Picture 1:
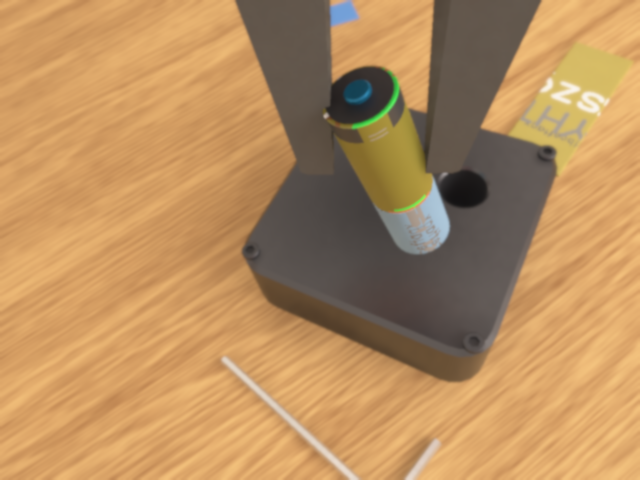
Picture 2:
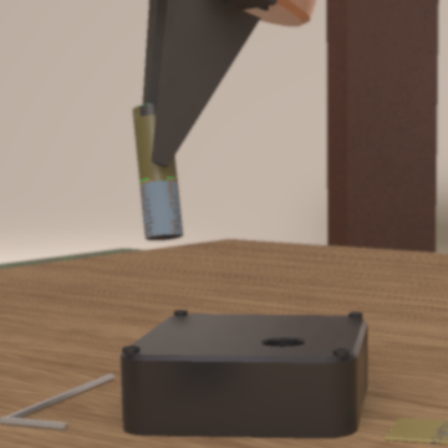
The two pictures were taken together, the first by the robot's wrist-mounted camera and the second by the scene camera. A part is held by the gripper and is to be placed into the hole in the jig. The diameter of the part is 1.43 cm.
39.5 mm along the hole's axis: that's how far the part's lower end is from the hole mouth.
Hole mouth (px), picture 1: [463, 186]
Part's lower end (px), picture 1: [420, 229]
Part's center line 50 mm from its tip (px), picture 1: [358, 94]
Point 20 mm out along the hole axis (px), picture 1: [470, 149]
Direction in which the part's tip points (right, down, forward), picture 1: [0.37, 0.46, 0.81]
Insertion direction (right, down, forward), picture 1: [0.12, 0.50, 0.86]
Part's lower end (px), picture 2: [164, 238]
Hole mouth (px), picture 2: [283, 342]
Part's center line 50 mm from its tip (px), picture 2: [151, 108]
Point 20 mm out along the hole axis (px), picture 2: [283, 290]
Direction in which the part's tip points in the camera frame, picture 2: [0.12, 0.99, -0.07]
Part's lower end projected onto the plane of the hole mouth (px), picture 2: [167, 340]
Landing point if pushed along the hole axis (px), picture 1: [415, 294]
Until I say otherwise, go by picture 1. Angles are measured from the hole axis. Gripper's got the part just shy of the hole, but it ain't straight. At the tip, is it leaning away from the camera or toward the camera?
Away
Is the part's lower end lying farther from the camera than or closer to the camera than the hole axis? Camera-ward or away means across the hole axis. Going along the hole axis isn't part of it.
Closer
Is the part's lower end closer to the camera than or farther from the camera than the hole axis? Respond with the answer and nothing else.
Closer
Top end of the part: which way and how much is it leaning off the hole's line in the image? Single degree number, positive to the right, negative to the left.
-14°
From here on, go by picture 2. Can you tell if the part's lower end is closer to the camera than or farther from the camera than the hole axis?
Farther
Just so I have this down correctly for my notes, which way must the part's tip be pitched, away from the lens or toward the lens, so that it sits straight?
Away
